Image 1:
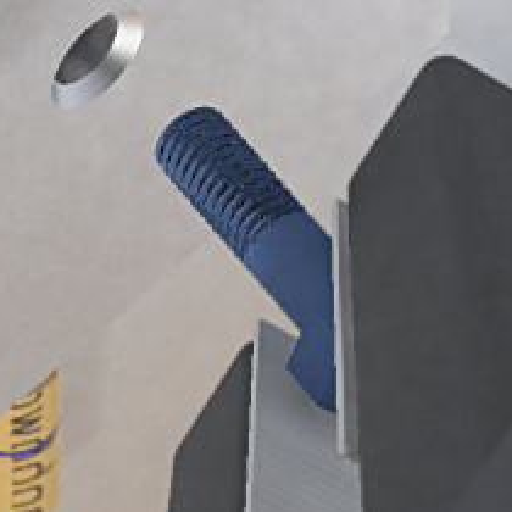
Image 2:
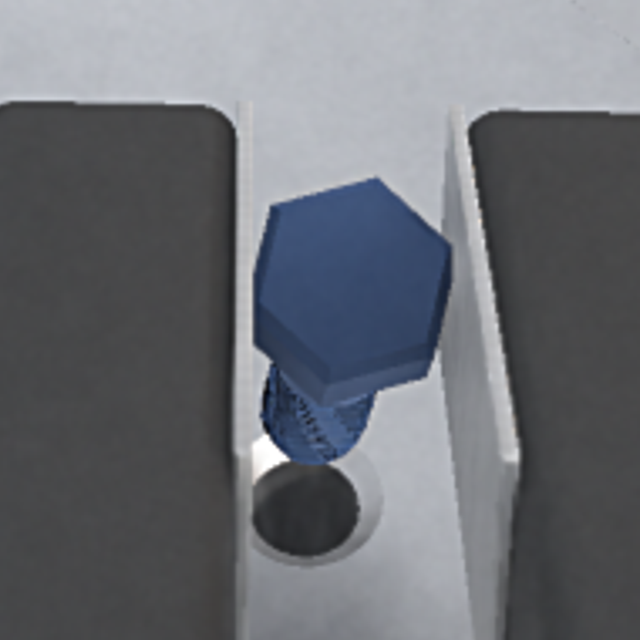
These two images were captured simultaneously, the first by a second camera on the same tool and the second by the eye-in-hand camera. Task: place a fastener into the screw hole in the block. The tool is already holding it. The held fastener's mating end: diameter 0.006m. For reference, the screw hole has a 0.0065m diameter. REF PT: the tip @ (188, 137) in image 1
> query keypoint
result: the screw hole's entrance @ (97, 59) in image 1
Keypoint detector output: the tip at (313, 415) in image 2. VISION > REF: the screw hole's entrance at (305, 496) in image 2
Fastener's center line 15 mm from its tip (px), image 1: (304, 271)
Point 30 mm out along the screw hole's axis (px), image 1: (394, 316)
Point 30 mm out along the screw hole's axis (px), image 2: (333, 211)
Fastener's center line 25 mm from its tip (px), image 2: (352, 277)
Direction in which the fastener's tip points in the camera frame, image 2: [-0.07, 0.30, 0.95]
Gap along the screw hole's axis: 9.5 mm
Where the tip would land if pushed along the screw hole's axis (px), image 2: (305, 496)
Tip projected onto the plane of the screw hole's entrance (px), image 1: (98, 59)

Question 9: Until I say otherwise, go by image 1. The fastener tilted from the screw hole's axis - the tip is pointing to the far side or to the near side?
Far side

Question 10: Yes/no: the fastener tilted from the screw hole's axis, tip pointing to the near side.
No

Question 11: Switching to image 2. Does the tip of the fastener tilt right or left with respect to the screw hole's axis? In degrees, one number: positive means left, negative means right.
3

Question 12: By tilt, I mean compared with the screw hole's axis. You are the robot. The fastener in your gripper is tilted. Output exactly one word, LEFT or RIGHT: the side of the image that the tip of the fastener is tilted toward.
LEFT
